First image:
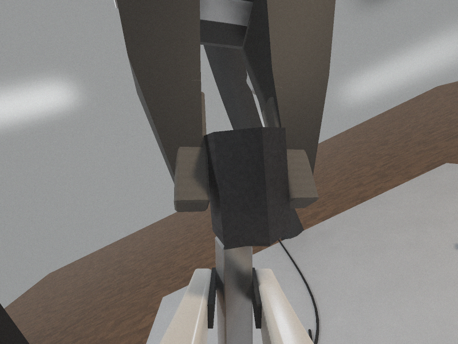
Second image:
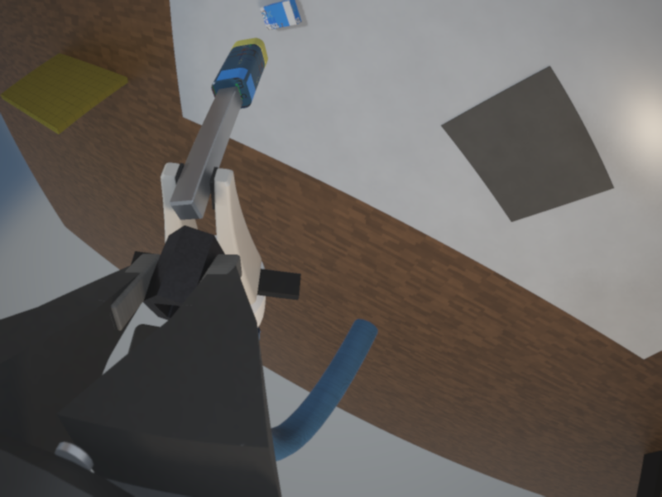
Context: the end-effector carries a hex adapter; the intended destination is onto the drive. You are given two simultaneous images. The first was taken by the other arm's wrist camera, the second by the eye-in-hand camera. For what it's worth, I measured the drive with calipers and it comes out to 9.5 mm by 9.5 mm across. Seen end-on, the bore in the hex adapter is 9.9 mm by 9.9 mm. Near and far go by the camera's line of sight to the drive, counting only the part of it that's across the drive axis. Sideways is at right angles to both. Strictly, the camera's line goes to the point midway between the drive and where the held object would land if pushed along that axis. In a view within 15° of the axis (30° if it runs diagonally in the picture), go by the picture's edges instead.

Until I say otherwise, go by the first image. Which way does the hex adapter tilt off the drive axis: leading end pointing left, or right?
Right
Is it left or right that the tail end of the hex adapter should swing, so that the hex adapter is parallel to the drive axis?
Right
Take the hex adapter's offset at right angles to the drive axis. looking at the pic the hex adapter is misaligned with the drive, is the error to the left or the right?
to the right
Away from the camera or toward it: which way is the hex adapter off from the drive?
toward
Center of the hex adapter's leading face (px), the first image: (250, 231)
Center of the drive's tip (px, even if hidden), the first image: (232, 238)
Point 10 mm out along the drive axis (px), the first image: (232, 207)
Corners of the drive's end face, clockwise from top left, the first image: (217, 235), (240, 231), (249, 241), (224, 245)
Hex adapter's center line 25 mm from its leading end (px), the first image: (243, 137)
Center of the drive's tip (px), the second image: (185, 212)
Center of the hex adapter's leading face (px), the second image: (196, 243)
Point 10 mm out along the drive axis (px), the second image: (177, 236)
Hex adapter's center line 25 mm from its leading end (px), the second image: (174, 307)
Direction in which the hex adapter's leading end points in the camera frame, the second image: [0.11, -0.81, 0.58]
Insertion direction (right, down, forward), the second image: [0.05, -0.83, 0.56]
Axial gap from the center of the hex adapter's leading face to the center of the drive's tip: 6 mm
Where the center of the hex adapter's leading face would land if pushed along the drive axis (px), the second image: (200, 230)
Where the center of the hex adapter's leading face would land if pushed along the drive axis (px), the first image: (250, 252)
